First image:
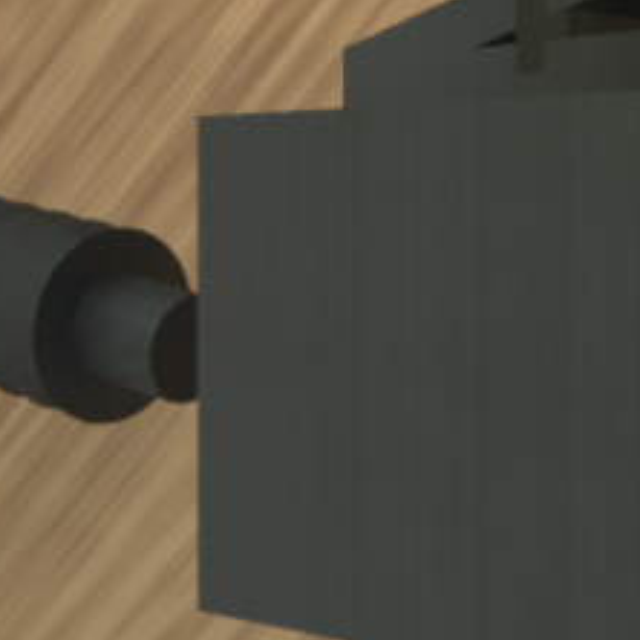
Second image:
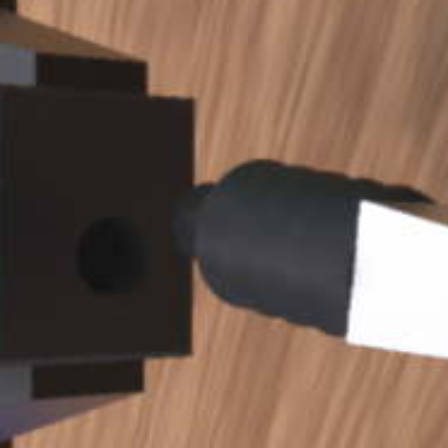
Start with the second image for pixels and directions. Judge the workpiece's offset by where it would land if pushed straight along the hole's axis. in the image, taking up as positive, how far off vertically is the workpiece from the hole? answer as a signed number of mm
+4.0 mm

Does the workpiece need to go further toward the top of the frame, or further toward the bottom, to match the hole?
Further toward the bottom

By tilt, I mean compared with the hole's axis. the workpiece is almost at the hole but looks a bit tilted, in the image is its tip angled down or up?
its tip is angled up.

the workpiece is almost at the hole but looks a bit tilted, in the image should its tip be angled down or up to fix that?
its tip should be angled down.

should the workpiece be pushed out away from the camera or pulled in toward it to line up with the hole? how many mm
pulled in toward the camera, 1.2 mm

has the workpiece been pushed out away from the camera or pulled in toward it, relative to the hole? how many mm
pushed out away from the camera, 1.2 mm

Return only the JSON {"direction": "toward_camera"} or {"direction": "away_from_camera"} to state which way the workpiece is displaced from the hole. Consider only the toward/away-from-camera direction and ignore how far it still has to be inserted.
{"direction": "away_from_camera"}

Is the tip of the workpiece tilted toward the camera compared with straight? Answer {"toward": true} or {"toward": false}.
{"toward": true}

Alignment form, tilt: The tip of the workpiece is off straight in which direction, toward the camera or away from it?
The tip is off straight by 4° toward the camera.
